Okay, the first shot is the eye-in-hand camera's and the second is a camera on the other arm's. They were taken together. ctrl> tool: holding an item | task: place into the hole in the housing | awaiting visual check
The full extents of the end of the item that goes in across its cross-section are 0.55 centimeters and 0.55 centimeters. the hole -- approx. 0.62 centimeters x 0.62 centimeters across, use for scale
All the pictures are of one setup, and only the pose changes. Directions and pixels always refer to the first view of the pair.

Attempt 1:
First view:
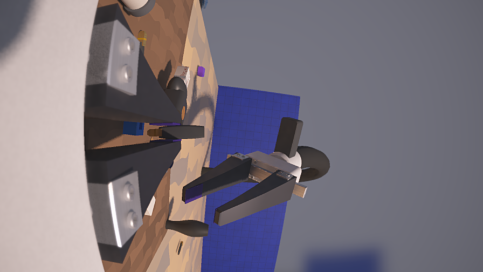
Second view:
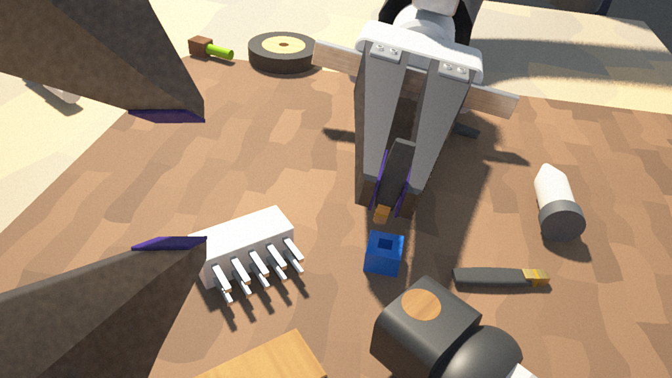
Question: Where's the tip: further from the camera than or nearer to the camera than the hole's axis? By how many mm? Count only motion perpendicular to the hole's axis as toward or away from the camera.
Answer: Nearer, 3.9 mm
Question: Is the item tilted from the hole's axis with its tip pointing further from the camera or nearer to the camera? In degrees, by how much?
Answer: Further, 1°
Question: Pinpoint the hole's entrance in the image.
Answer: (140, 125)
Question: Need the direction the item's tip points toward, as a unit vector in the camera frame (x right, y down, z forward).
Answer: [-1.00, 0.01, -0.04]

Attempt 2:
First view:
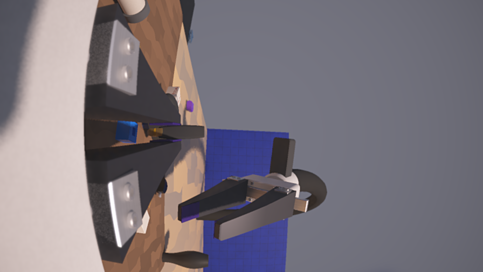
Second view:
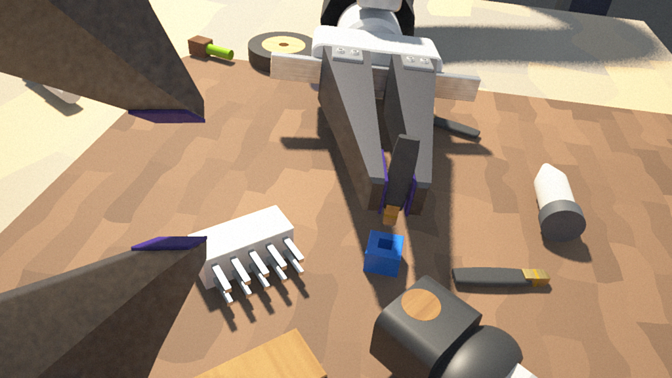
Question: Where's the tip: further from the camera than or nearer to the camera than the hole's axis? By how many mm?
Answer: 0.0 mm
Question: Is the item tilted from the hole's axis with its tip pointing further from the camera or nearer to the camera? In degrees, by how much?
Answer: Further, 3°
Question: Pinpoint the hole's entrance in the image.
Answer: (133, 131)
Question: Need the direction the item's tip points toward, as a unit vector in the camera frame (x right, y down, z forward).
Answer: [-1.00, 0.01, -0.04]
